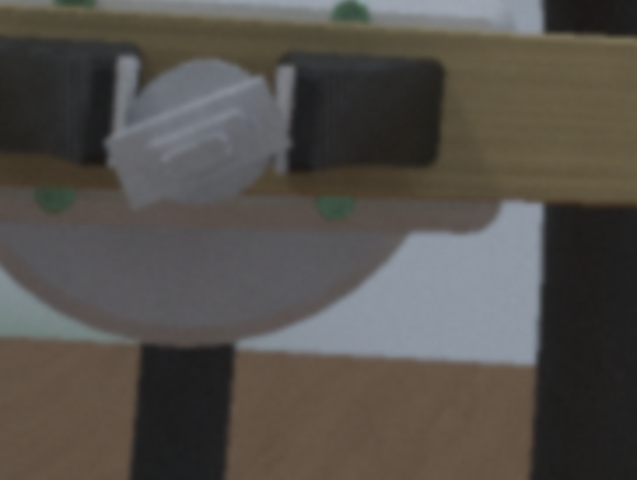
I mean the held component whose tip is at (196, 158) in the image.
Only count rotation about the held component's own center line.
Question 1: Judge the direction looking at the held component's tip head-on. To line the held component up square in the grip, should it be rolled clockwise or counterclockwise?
Clockwise
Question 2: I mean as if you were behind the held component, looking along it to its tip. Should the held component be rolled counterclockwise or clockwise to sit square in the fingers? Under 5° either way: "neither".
Counterclockwise
